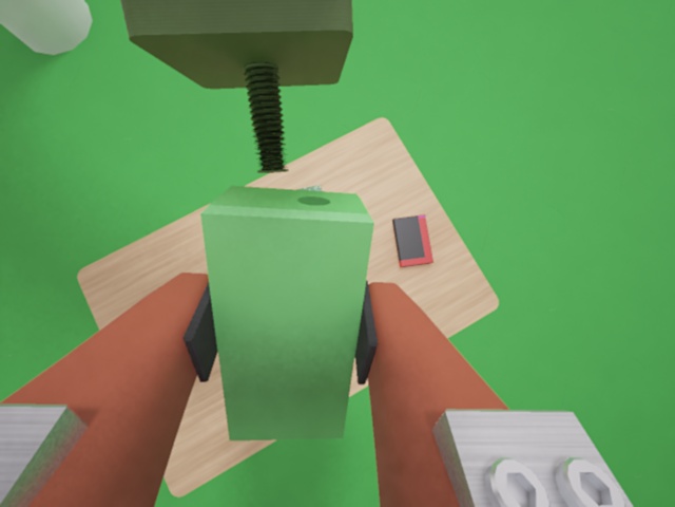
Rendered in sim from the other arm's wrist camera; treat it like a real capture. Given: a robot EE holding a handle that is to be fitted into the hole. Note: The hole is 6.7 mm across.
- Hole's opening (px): (313, 200)
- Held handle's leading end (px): (273, 172)
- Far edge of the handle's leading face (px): (274, 171)
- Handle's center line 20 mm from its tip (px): (258, 46)
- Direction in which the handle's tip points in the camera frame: [0.05, 0.95, 0.32]
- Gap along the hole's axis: 5.3 mm
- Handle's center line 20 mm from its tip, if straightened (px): (271, 41)
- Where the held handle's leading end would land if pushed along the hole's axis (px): (273, 200)
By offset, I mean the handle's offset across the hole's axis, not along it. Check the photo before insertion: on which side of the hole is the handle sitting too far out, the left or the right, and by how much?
The left, 7.9 mm
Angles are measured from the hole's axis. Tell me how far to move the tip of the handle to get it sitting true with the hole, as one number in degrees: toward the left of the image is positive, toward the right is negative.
7°
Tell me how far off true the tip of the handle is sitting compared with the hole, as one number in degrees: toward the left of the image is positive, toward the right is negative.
-7°
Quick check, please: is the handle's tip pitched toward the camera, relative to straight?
Yes
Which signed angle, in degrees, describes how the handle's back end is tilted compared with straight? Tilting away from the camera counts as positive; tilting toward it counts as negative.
+8°
